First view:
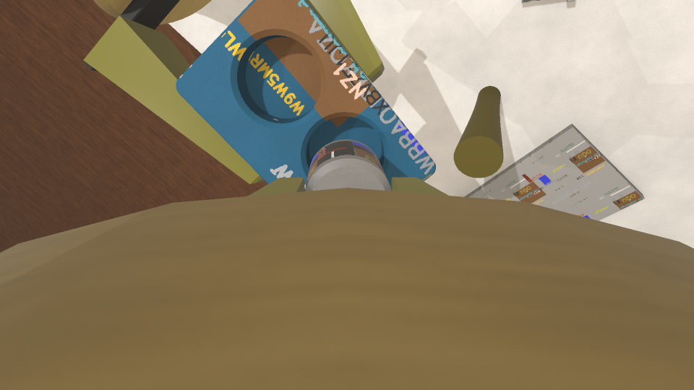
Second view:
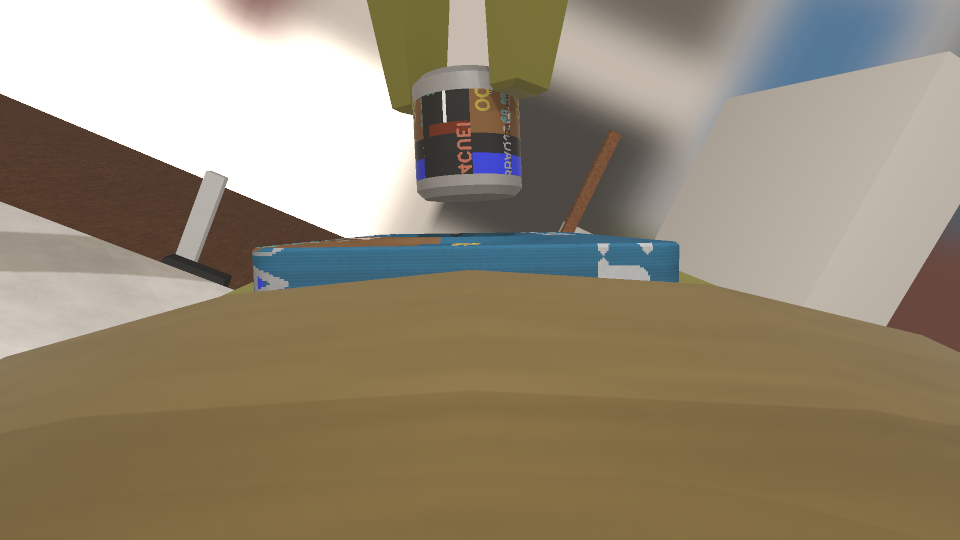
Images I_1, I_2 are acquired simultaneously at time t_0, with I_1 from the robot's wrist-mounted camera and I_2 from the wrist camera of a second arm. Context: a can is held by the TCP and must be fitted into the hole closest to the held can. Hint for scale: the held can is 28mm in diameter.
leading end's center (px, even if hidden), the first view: [345, 173]
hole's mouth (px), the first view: [345, 157]
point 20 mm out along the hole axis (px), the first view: [344, 171]
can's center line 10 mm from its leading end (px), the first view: [346, 181]
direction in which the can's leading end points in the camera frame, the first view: [-0.04, -0.36, 0.93]
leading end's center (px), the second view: [469, 198]
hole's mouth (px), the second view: [460, 235]
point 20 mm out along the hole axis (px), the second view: [459, 157]
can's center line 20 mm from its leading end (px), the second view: [466, 122]
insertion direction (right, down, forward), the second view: [0.01, 1.00, 0.09]
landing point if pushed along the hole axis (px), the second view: [470, 234]
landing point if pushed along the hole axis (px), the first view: [345, 166]
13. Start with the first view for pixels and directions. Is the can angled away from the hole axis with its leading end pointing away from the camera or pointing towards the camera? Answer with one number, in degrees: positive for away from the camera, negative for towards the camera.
-0.2
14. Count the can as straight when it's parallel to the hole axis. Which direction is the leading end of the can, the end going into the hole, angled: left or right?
left
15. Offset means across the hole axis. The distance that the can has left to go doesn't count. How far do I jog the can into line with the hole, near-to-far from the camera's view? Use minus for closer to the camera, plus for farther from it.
-4.1 mm
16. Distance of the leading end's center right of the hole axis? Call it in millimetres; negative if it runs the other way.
0.2
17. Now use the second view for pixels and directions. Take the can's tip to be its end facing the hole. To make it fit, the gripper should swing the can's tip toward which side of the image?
Left
